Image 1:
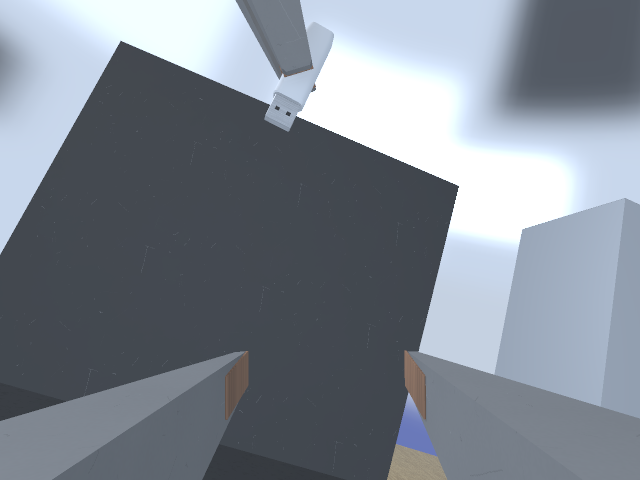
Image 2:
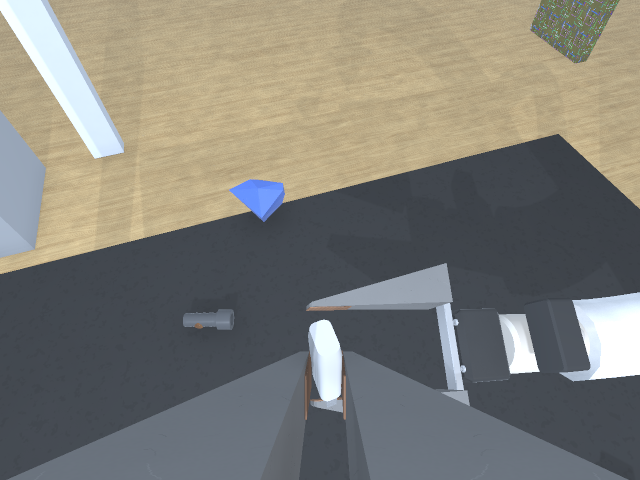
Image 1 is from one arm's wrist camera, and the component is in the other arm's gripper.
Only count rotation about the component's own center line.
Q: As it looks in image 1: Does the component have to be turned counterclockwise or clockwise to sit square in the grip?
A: counterclockwise
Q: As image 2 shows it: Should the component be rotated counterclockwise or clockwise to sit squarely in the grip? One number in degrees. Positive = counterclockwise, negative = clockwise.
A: -21
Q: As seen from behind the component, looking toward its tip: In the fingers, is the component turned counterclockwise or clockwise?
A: counterclockwise
